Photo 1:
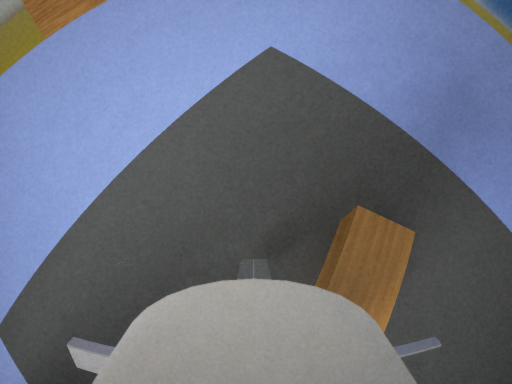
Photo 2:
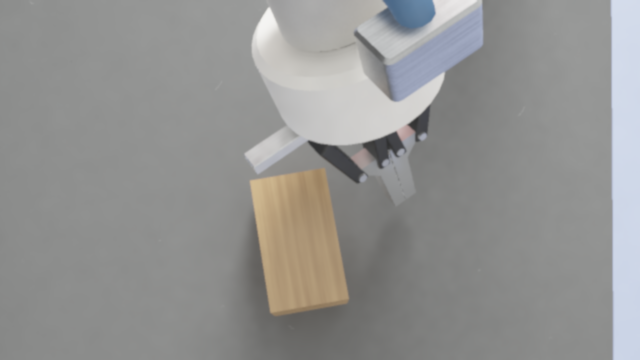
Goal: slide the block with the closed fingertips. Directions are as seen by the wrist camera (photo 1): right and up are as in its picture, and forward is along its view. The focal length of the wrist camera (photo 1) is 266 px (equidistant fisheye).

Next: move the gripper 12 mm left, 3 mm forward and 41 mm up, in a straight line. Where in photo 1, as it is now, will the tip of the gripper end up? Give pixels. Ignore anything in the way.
(234, 200)

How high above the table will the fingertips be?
26 mm

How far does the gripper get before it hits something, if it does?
All the way

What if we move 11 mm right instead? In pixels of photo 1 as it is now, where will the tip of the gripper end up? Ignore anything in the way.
(272, 267)
